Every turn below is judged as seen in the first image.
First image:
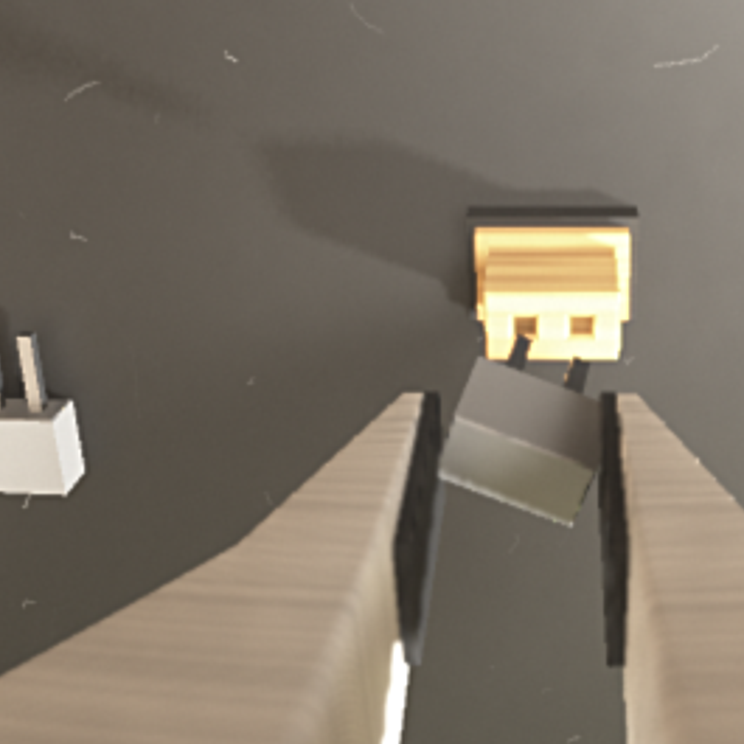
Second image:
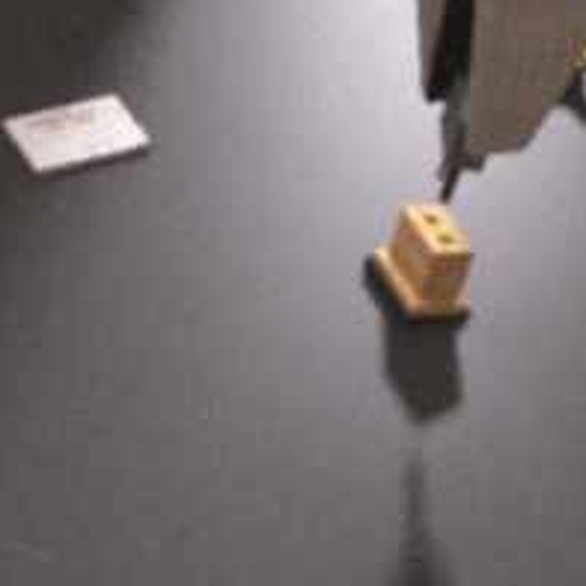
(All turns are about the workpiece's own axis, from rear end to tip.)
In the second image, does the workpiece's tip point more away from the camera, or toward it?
Away

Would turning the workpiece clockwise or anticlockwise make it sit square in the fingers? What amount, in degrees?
Anticlockwise, 19 deg
